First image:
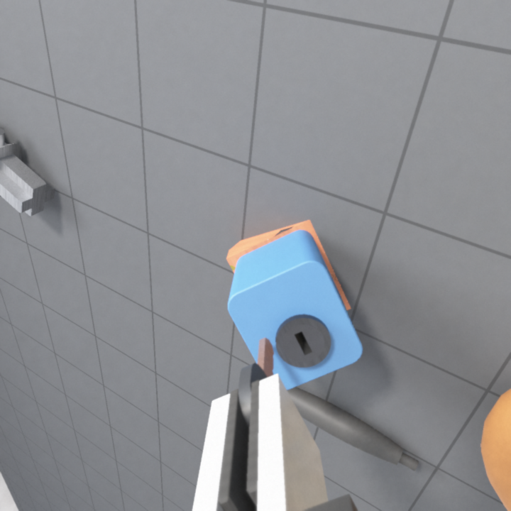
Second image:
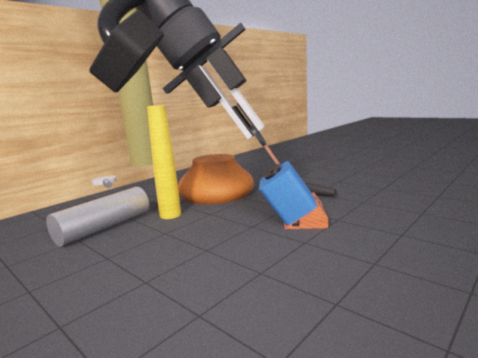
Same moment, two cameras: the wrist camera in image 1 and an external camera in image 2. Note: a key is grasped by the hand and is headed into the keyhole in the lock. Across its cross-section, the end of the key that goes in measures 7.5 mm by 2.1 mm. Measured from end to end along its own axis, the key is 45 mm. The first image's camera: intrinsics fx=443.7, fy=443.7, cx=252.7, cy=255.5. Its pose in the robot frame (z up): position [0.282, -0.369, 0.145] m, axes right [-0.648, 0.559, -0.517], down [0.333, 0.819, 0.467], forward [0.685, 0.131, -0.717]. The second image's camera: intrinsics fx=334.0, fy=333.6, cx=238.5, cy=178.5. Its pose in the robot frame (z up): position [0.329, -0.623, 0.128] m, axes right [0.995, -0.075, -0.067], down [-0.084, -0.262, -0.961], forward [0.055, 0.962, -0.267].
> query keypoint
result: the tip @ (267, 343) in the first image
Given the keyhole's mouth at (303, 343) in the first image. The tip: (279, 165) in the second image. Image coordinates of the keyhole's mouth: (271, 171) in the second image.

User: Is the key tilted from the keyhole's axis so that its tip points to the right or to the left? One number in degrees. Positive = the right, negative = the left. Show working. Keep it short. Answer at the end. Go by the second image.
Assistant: Tip at (279, 165)
30 mm back along its center line: (260, 138)
If it were straight, that would be at (260, 139)
The difference has a component of 0.8 px to the right
At about 1.11 px/mm, that's 0.8 / 1.11 = 0.7 mm
Its tail end leans asin(0.7 / 30) = 1° that way, so its tip points to the left
=> -1

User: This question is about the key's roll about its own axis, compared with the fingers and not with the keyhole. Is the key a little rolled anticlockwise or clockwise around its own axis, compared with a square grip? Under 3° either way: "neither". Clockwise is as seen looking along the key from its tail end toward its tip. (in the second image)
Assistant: neither

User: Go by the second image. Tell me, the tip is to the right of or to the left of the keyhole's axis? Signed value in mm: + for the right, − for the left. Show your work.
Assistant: Tip at (279, 165), keyhole at (271, 171)
Gap along the axis ≈ 2.0 mm
Pushed straight in, it lands at (280, 167)
Its miss has a component of 9.7 px to the right
Scale that way ≈ 1.07 px/mm
Offset = 9.7 / 1.07 = 9.1 mm
=> +9.1

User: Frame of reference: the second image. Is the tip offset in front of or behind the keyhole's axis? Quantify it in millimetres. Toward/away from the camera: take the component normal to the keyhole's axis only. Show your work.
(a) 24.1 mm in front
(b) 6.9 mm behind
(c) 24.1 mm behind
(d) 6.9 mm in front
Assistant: The second image: tip at (279, 165), keyhole at (271, 171)
The first image: tip at (267, 343), keyhole at (303, 343)
Let g be the gap along the axis, d the offset away from the second image's camera, and s the offset to the right in the second image
s ≈ 9.1 mm
In the second image it looks 0.5 mm out along the axis: 0.98 g + 0.21 d = 0.5
In the first image it looks -1.5 mm out along the axis: 0.47 g + 0.81 d + 0.35 s = -1.5
Solving: g = 2.0 mm, d = -6.9 mm
=> d

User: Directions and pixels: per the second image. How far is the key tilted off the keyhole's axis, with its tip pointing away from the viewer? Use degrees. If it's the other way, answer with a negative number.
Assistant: 0
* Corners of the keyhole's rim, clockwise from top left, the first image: (294, 334), (301, 331), (312, 352), (304, 355)
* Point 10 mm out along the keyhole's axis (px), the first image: (305, 359)
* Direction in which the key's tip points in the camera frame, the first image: [0.05, -0.29, 0.95]
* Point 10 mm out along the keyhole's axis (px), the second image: (265, 163)
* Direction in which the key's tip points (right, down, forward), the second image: [0.58, 0.79, 0.17]
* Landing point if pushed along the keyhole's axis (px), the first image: (267, 340)

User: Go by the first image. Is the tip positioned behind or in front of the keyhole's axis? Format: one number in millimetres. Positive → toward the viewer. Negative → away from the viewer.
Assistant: +1.8

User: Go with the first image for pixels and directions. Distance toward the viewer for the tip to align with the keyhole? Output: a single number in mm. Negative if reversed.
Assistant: -1.8

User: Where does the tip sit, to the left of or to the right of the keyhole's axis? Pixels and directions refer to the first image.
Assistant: Left
